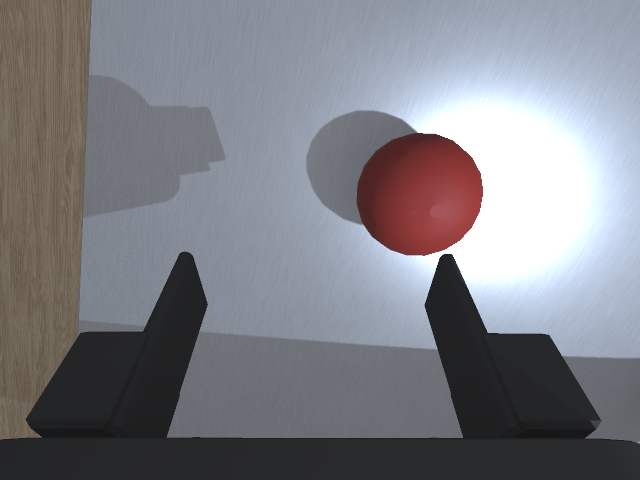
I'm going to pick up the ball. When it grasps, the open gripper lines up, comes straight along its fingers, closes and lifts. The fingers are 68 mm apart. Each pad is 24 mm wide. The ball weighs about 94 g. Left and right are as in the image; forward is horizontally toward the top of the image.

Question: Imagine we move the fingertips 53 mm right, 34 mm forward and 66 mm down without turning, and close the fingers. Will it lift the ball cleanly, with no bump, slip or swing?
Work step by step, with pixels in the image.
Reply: Open fingertips: (360, 143) and (512, 145)
Their height above the table: 63 mm
Way in: clear.
The fingers overlap it by 3 mm from their tips.
They meet a corner or a slope.
That's too steep for friction to hold.
Answer: No.

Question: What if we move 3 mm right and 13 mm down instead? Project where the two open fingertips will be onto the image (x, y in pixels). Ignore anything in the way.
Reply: (223, 262) and (427, 263)
